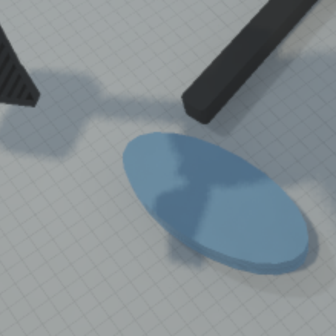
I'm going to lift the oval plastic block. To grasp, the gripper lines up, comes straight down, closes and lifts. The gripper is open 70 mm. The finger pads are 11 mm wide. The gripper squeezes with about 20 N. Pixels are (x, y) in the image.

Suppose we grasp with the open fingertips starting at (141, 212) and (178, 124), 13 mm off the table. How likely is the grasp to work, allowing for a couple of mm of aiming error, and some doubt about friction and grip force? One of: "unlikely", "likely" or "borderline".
borderline
